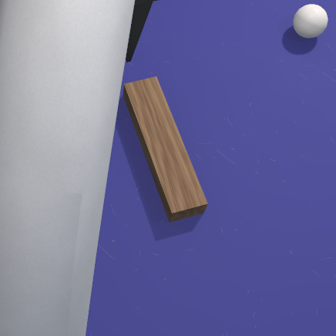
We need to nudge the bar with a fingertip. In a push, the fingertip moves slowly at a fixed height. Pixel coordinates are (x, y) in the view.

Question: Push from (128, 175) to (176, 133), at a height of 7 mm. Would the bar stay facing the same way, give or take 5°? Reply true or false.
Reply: true
